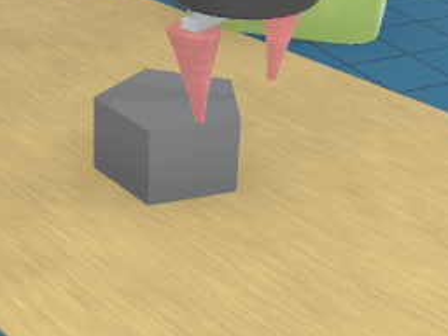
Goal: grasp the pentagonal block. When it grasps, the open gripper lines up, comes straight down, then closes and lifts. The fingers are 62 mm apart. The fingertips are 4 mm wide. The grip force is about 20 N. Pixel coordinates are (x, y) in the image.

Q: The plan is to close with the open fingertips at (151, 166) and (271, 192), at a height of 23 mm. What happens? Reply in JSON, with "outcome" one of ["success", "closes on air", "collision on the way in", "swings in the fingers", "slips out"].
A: {"outcome": "collision on the way in"}
